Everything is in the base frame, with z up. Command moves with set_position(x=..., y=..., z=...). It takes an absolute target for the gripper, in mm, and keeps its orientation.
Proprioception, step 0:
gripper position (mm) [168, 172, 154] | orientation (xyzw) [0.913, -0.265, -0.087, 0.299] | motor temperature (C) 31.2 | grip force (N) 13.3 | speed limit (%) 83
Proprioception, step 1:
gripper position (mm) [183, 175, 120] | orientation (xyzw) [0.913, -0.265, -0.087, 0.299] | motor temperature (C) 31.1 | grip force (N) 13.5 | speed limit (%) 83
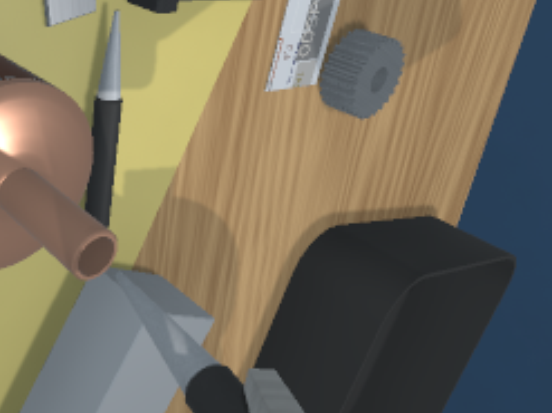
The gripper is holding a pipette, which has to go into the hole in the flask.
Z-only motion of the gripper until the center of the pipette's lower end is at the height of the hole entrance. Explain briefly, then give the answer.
Now at [183, 175, 120]
Move by [0, 0, -4]
x: 183 + 0 = 183
y: 175 + 0 = 175
z: 120 - 4 = 116
So: set_position(x=183, y=175, z=116)
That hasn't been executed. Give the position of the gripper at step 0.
[168, 172, 154]
